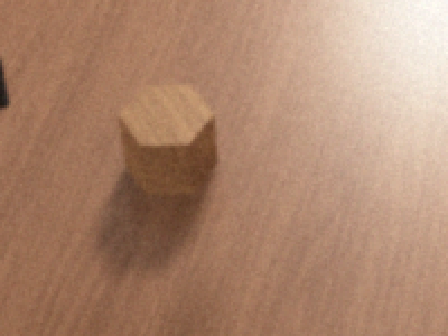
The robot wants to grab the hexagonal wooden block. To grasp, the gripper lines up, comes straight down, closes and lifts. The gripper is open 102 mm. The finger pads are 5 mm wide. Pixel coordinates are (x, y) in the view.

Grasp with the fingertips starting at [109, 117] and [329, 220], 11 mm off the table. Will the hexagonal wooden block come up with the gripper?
Yes.
